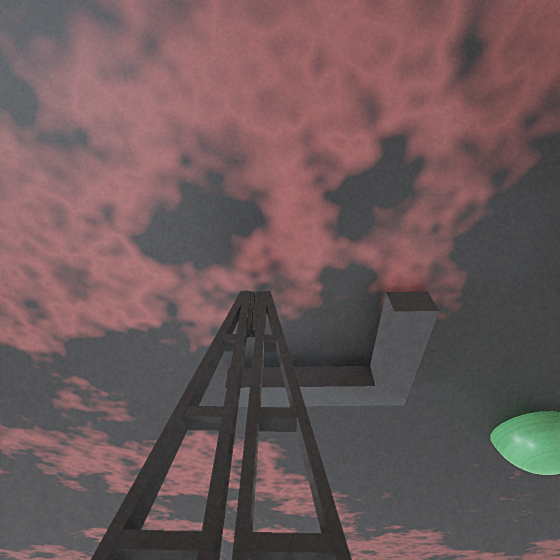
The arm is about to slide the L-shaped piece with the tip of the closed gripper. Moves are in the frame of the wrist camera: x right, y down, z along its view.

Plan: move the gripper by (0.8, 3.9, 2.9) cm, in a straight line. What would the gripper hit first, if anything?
Nothing
